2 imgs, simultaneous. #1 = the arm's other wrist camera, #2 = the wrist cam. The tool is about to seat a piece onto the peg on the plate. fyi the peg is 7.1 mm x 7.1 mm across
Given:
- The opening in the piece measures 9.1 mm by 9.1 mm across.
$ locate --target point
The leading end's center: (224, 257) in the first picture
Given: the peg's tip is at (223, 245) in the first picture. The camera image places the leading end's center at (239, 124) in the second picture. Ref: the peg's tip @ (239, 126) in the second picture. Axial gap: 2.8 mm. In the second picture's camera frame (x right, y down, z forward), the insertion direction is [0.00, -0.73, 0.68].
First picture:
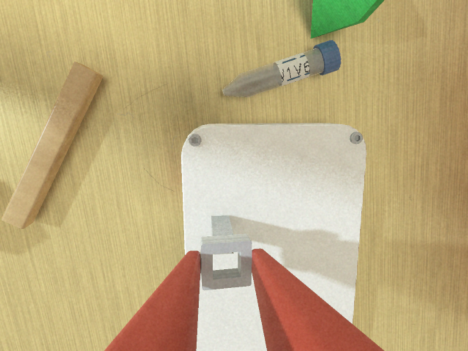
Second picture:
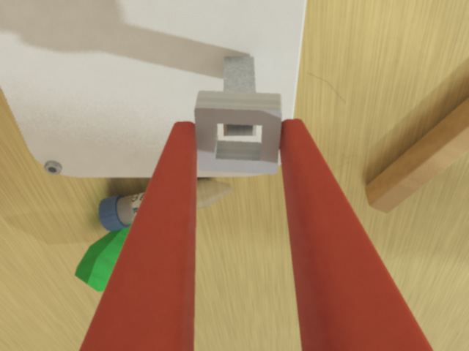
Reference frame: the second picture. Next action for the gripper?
Tilt the piece's tail end 4.1° to the right and 2.0° away from the viewer, pivoting on its leading end. Shift the piece 2.9 mm away from the viewer. Then guide it straight on.
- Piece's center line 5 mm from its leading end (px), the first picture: (226, 264)
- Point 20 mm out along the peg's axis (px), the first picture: (228, 275)
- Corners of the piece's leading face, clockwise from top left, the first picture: (199, 236), (248, 233), (247, 276), (200, 280)
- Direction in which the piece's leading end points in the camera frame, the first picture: [-0.17, -0.24, 0.96]
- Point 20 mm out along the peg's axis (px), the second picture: (241, 197)
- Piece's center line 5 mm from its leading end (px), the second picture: (237, 140)
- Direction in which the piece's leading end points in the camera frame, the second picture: [0.07, -0.70, 0.71]
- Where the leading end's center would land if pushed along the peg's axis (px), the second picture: (239, 115)
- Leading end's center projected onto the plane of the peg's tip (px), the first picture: (223, 253)

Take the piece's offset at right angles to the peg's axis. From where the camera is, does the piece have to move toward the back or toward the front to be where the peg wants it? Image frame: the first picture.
front

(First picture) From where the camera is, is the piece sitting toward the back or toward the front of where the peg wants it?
back

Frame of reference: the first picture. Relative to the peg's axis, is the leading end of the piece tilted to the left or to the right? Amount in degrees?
Left, 3.9°

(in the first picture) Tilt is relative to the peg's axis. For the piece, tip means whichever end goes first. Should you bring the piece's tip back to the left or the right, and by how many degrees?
The right, 3.9°
